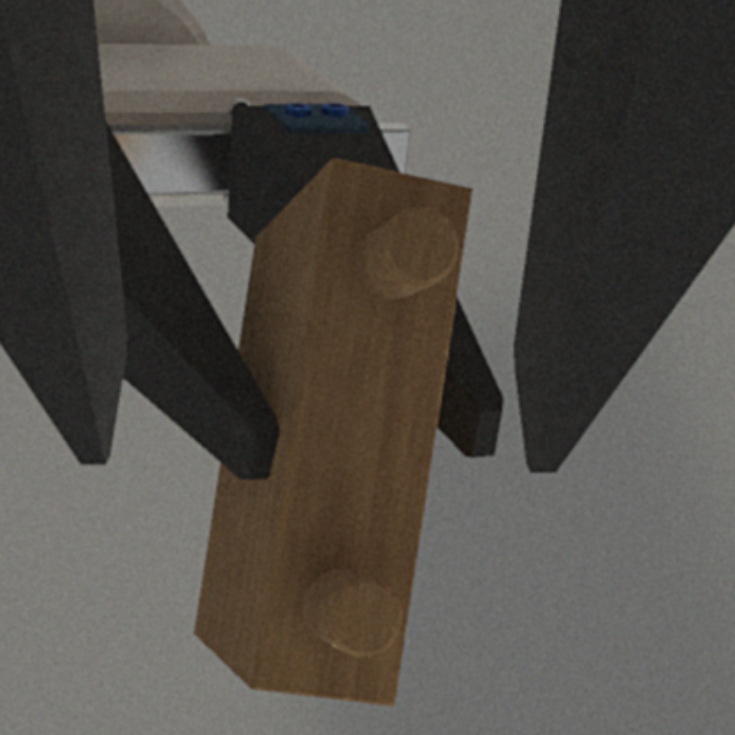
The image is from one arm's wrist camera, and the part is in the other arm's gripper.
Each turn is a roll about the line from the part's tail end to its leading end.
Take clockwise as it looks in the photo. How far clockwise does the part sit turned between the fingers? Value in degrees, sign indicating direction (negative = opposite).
14.4
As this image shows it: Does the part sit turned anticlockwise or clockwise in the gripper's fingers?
Clockwise
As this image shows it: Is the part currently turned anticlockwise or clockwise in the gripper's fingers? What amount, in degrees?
Clockwise, 14.4°
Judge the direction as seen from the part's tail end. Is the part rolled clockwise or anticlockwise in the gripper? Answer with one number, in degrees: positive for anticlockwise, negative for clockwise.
14.4
